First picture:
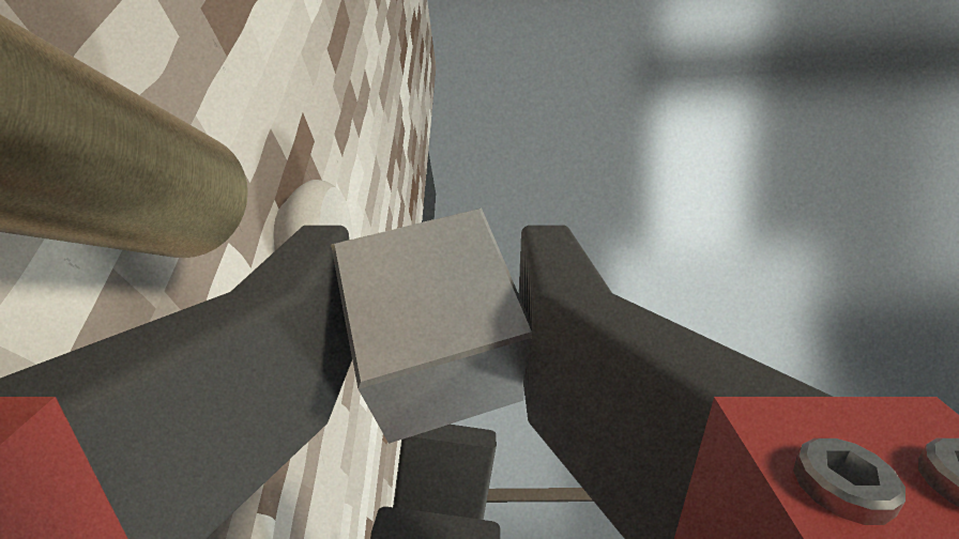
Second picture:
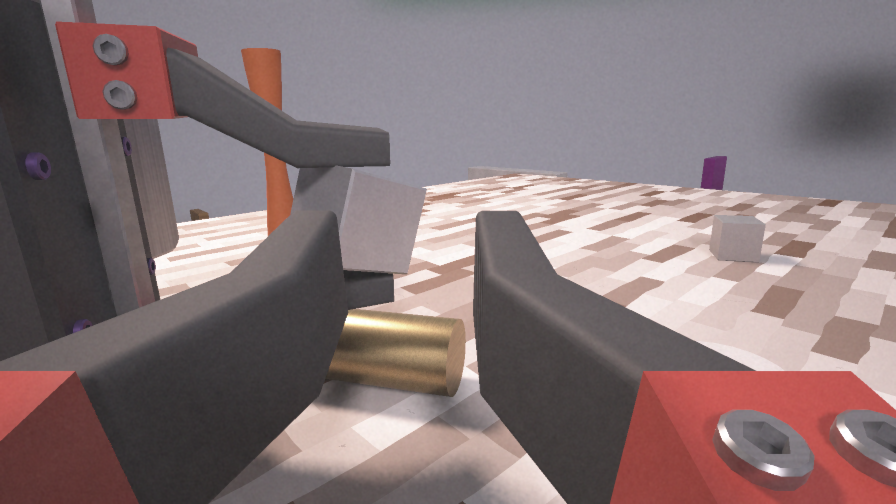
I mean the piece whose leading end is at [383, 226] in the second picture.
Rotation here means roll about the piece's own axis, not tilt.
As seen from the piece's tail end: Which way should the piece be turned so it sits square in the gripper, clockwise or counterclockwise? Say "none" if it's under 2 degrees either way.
Clockwise

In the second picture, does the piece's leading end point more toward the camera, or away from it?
Toward

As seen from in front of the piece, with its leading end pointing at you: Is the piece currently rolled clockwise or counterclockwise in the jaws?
Clockwise
